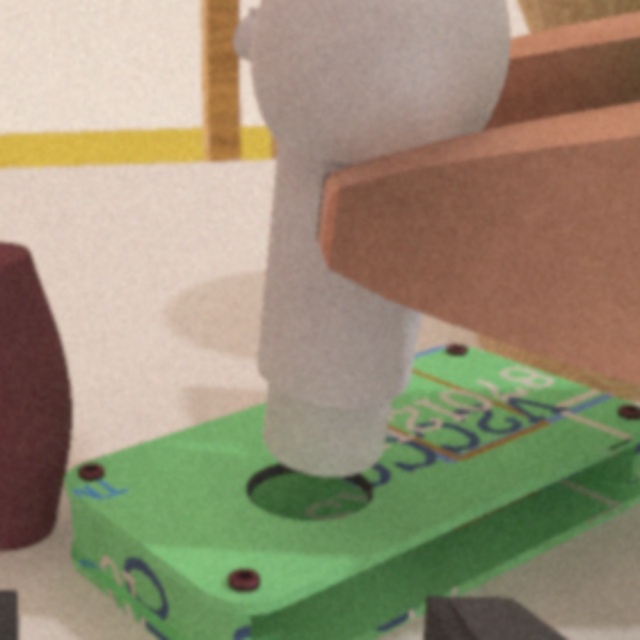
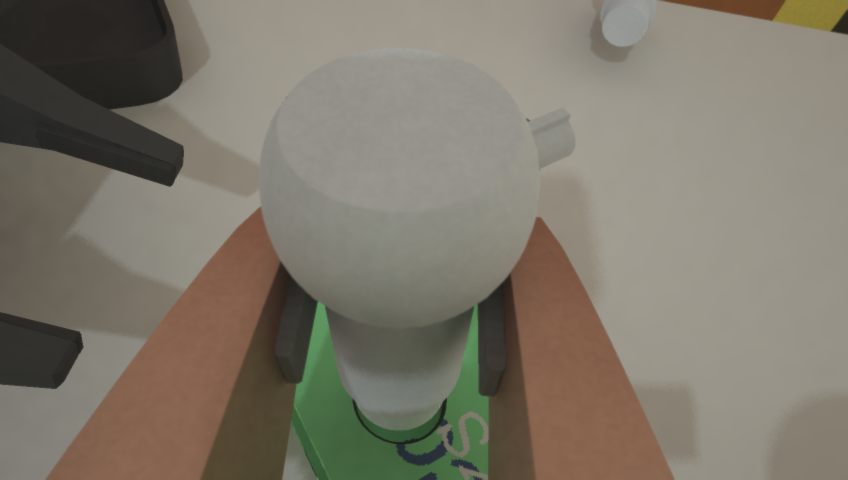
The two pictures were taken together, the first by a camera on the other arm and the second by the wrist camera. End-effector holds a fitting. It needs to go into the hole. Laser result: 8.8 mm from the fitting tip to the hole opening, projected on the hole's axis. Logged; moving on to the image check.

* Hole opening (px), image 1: (309,488)
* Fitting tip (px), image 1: (322,444)
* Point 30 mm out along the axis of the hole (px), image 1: (313,316)
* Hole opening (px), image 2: (400,396)
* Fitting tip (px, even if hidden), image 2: (399,385)
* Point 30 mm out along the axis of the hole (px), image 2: (421,324)
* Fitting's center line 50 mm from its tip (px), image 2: (400,240)
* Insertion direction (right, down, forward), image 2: [-0.16, 0.66, 0.73]
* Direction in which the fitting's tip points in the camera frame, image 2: [-0.03, 0.62, 0.79]
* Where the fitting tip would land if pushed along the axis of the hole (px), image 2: (394,403)
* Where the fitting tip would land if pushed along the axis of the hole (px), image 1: (320,491)

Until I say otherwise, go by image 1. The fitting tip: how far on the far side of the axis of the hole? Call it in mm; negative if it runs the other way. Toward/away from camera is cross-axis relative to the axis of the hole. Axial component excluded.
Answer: -0.9

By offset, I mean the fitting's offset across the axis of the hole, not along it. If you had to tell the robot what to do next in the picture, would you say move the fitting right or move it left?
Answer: I'd say move it left.

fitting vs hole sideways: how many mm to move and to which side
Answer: 1.9 mm, left

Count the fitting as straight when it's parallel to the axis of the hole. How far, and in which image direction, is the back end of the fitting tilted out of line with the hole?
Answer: 5° to the right

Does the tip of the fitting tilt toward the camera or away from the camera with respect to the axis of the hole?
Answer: Away

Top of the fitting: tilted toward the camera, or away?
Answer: Toward

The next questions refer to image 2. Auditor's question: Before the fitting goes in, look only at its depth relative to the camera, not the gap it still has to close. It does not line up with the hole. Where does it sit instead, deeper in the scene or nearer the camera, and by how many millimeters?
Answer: Nearer the camera, 1.9 mm

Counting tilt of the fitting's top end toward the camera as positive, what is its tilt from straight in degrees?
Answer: 6°

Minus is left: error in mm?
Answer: -0.8 mm

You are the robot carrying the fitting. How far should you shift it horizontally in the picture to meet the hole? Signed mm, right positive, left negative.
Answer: +0.8 mm
